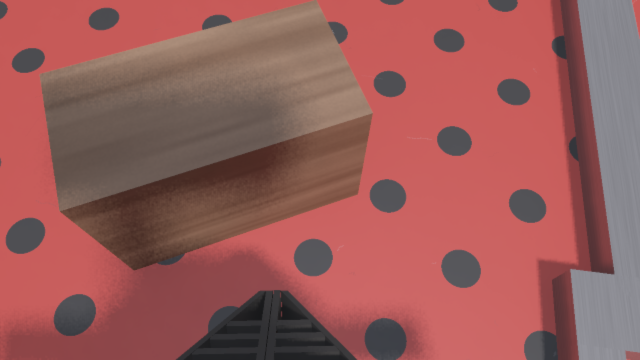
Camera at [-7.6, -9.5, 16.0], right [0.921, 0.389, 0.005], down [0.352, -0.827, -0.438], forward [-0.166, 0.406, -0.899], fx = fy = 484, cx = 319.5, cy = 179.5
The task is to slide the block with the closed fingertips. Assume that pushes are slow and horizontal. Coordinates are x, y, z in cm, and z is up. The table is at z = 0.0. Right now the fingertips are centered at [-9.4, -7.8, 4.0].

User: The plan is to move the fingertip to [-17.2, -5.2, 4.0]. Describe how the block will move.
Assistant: It slides, and turns clockwise by about 40° (seen from above).
